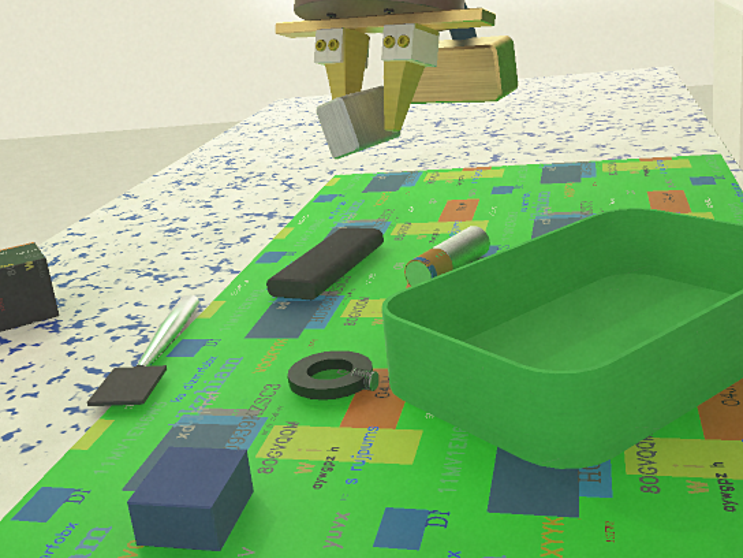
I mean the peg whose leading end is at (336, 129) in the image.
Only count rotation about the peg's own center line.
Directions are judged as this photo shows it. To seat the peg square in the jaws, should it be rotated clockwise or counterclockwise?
clockwise
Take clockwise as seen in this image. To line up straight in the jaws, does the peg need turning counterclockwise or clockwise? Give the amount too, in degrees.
clockwise, 18°
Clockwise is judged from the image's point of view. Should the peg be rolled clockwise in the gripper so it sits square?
yes
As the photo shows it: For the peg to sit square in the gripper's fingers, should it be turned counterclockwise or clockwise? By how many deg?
clockwise, 18°
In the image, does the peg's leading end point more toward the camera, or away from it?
toward
